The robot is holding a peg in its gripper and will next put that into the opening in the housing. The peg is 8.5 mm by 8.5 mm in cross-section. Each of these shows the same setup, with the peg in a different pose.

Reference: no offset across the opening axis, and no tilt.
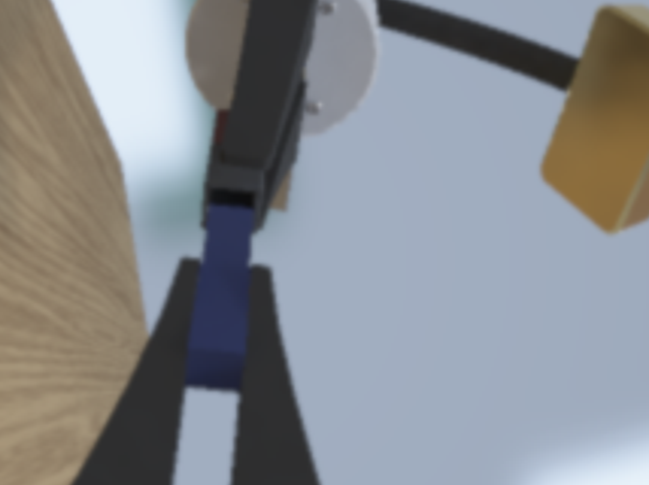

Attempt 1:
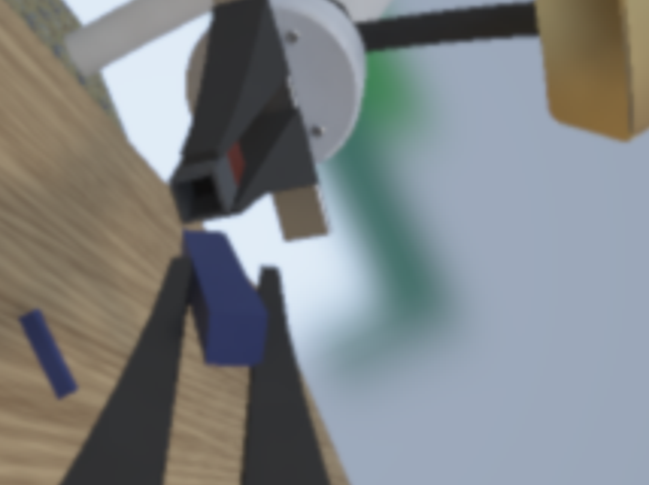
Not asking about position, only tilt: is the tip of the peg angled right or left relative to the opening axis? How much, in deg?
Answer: left, 12°
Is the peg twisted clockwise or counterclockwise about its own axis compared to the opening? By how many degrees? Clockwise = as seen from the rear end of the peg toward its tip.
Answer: clockwise, 22°
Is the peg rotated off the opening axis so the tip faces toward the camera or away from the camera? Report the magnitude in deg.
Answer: away, 11°
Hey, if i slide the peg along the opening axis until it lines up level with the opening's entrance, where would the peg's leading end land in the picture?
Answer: (219, 202)
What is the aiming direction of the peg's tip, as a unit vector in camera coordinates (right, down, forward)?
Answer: [-0.09, -0.33, 0.94]

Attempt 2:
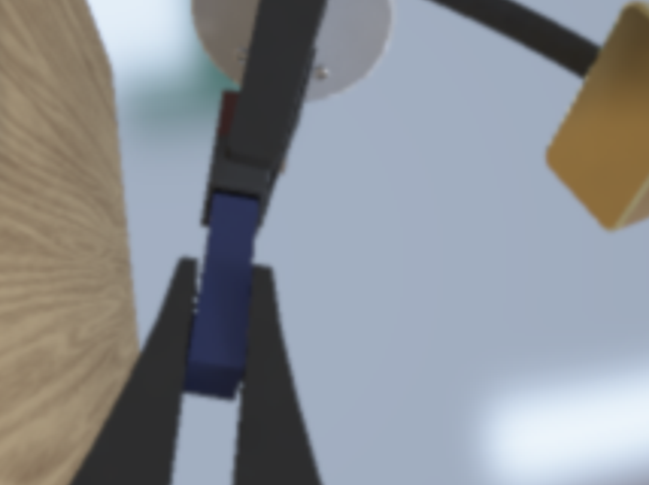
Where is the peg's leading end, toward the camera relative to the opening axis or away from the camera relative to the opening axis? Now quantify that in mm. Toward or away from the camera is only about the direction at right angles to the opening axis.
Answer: away, 0.1 mm
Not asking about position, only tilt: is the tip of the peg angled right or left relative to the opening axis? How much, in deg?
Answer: 0°
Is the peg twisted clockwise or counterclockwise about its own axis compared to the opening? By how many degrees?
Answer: 0°
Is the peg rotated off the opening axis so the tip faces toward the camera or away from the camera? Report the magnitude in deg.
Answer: 0°
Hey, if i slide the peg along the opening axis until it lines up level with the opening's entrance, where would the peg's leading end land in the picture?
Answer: (233, 210)
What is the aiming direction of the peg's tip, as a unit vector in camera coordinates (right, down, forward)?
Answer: [0.13, -0.67, 0.73]
